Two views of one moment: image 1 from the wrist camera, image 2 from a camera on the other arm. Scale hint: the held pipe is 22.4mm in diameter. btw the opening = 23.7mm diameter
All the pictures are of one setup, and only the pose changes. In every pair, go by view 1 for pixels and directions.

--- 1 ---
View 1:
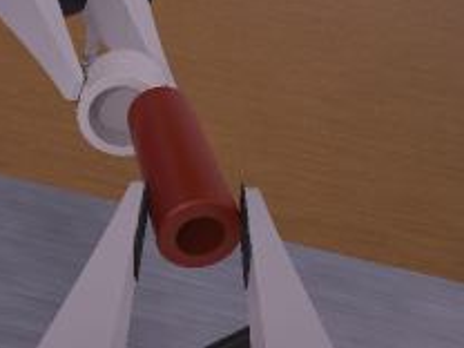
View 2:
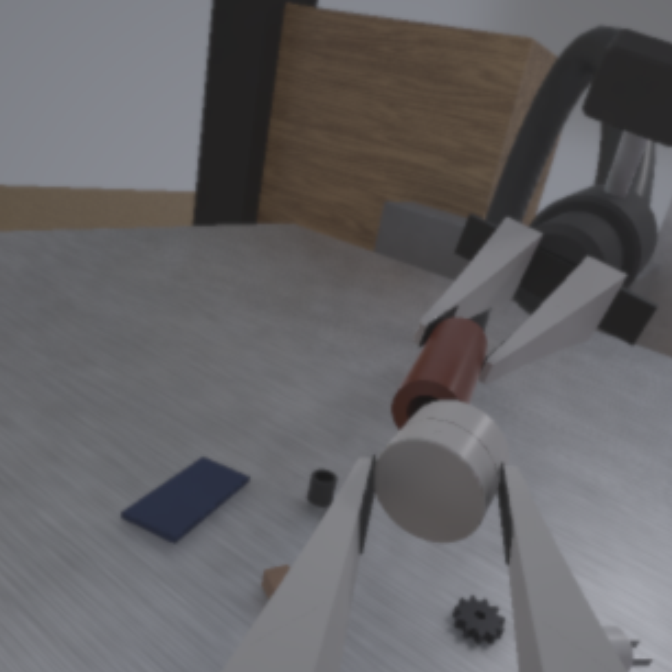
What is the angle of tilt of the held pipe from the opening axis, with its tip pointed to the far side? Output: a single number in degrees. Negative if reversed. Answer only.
-3

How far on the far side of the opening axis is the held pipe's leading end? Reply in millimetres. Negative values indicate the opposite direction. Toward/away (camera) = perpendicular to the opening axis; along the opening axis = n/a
-3.2

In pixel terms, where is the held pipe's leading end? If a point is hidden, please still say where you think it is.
[160, 115]

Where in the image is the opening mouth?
[122, 117]

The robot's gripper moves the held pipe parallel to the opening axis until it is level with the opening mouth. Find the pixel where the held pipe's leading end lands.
[160, 110]

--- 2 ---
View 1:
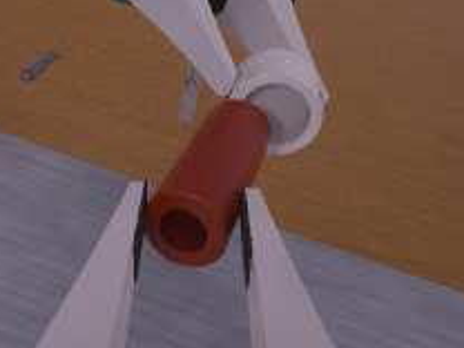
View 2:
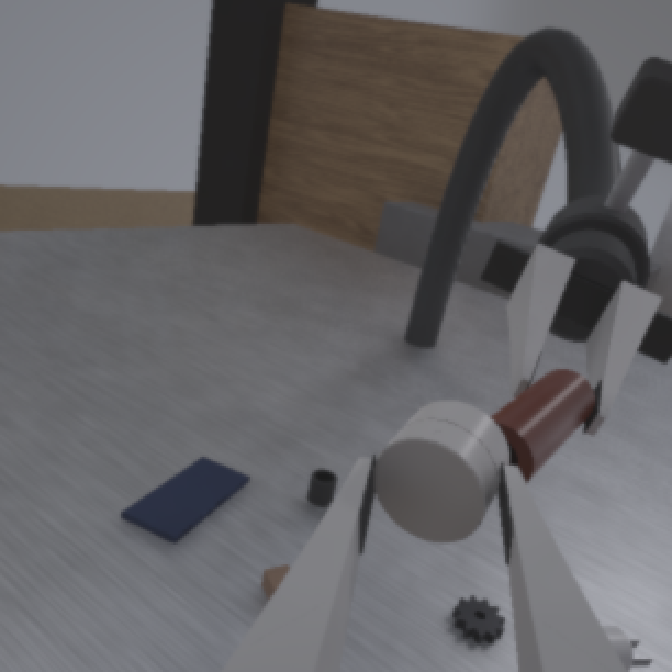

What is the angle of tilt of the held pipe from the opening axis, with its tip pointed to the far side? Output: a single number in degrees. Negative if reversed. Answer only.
1

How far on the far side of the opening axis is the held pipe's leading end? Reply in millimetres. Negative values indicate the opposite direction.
1.4

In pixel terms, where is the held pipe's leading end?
[238, 130]

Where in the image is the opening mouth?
[274, 115]

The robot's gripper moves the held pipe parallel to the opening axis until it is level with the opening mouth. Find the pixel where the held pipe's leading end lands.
[239, 117]

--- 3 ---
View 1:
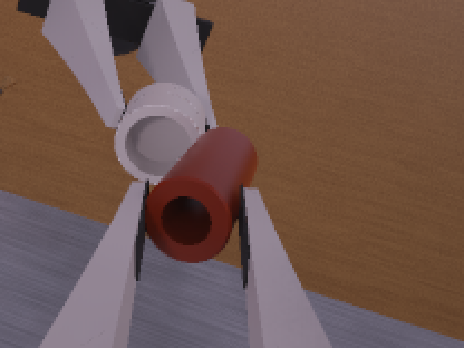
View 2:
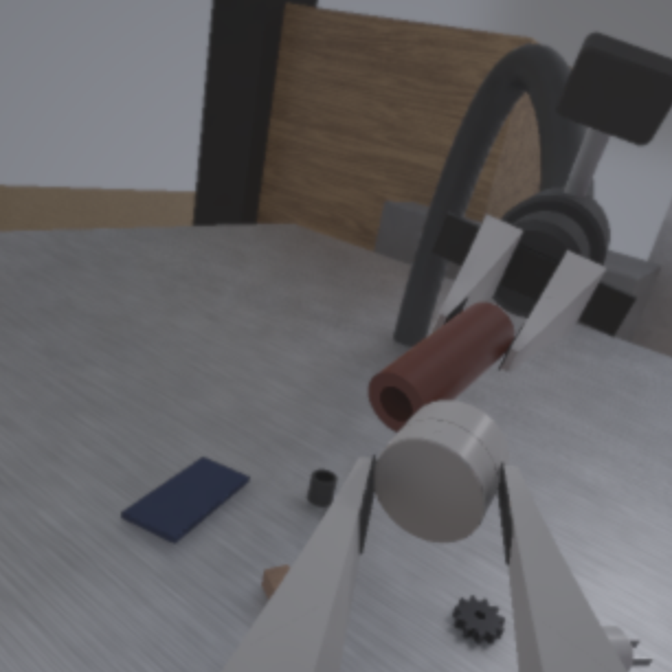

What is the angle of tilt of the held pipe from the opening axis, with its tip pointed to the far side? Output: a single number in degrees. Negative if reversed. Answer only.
10

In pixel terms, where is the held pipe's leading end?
[223, 159]

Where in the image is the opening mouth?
[158, 146]

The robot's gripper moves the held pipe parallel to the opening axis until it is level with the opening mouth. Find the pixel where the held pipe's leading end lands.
[224, 152]

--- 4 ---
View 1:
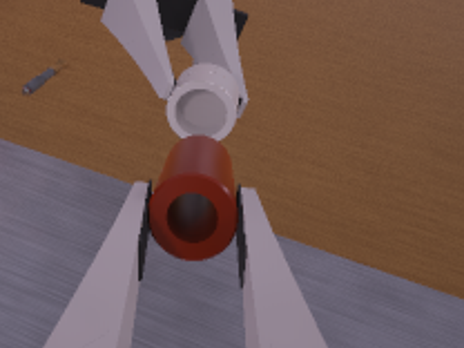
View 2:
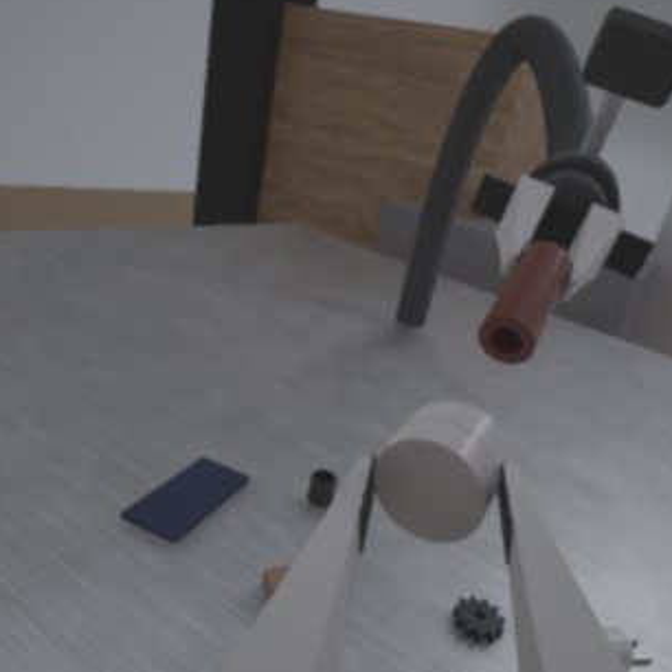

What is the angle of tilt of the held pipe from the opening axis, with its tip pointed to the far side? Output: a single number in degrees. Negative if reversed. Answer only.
17

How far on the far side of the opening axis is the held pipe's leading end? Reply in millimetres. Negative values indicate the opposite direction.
-10.0

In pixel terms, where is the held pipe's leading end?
[198, 167]

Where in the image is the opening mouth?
[200, 113]

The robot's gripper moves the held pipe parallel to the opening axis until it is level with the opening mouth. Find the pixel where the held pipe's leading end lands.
[216, 96]

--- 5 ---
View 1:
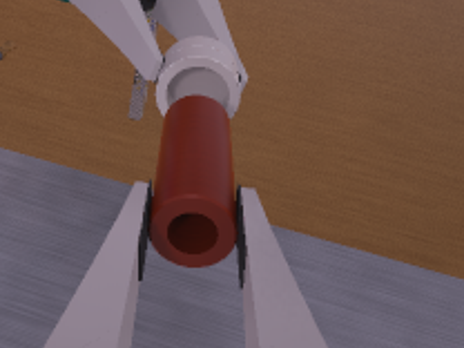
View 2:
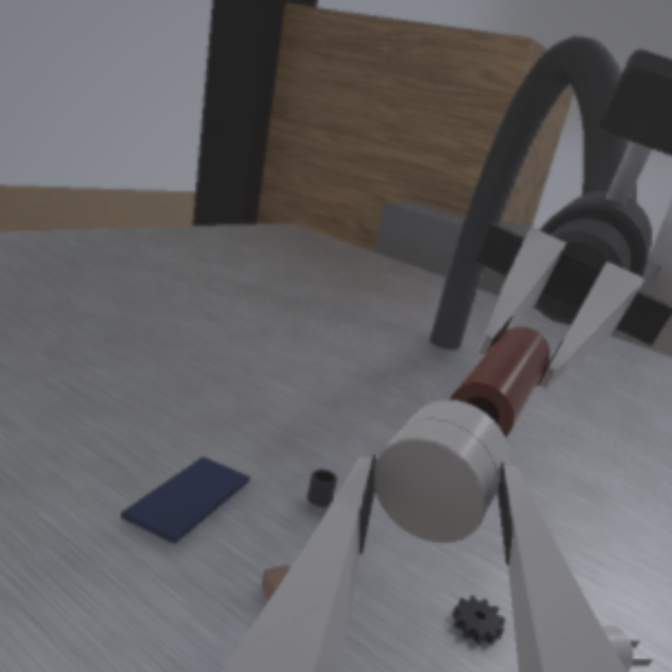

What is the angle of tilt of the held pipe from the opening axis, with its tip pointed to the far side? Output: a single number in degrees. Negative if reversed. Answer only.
0

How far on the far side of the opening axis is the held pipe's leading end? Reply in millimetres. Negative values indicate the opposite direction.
0.0

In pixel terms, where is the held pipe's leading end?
[196, 125]

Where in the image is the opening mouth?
[197, 96]

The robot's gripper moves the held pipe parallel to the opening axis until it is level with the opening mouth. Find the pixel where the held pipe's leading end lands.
[197, 96]
